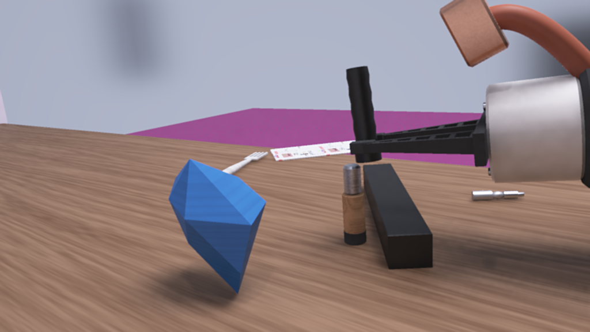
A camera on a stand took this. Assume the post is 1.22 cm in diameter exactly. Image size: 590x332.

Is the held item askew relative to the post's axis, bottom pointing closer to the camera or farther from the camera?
closer
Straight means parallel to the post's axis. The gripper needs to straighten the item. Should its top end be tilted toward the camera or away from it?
toward
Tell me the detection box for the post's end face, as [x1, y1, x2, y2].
[344, 163, 358, 166]
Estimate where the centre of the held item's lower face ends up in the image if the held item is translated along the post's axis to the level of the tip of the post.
[369, 164]
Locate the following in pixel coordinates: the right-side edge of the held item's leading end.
[382, 159]
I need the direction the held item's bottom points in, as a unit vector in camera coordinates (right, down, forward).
[0.15, 0.98, 0.11]
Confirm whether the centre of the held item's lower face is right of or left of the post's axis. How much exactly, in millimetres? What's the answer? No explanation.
12.1 mm right
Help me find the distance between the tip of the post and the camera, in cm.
33.0 cm
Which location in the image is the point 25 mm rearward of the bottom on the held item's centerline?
[364, 125]
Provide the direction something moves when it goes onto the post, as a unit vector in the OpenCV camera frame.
[0.08, 0.97, 0.24]
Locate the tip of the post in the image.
[351, 165]
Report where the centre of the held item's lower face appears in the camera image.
[368, 160]
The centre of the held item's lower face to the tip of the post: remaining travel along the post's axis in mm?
2.4 mm
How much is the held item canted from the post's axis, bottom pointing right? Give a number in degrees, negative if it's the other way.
5
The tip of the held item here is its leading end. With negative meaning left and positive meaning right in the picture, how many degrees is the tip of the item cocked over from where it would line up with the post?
5°
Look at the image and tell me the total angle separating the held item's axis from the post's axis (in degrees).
8
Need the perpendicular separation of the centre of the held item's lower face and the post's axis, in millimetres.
12.1
